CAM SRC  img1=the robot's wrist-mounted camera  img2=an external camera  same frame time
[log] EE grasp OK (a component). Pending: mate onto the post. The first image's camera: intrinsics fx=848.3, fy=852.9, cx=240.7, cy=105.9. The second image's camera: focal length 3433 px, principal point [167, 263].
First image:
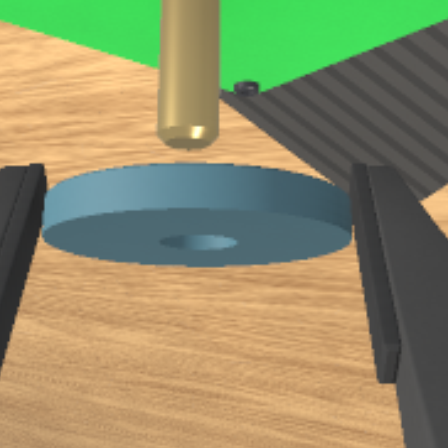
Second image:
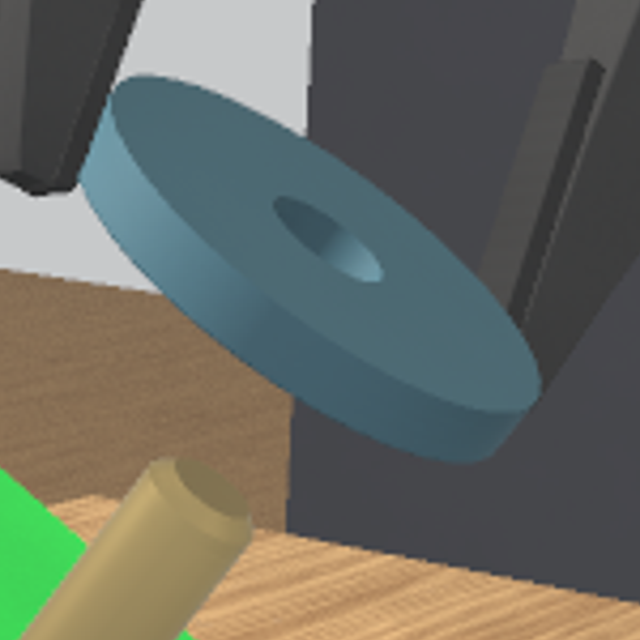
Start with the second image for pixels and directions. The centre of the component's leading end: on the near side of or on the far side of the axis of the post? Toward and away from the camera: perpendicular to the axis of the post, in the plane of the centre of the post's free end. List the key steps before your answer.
The second image: leading end at [289, 291], post at [212, 488]
The first image: leading end at [199, 203], post at [187, 143]
Let g be the gap along the axis, d the offset away from the second image's camera, and s the offset to the right in the second image
s ≈ -4.3 mm
In the second image it looks 15.3 mm out along the axis: 0.93 g + 0.36 d = 15.3
In the first image it looks 7.7 mm out along the axis: 0.96 g - 0.26 d + 0.13 s = 7.7
Solving: g = 11.8 mm, d = 11.9 mm
Answer: far side

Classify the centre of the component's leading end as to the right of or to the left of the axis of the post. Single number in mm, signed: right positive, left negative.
-4.3
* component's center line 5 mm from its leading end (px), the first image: [198, 241]
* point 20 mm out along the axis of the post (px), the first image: [184, 280]
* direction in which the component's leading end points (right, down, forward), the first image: [0.00, -0.94, 0.34]
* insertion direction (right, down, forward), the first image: [0.00, -0.94, 0.34]
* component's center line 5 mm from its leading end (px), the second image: [327, 240]
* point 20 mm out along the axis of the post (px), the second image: [370, 279]
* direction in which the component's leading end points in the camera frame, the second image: [-0.56, 0.76, 0.32]
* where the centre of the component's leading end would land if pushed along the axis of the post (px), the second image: [200, 409]
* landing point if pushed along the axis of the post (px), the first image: [200, 116]
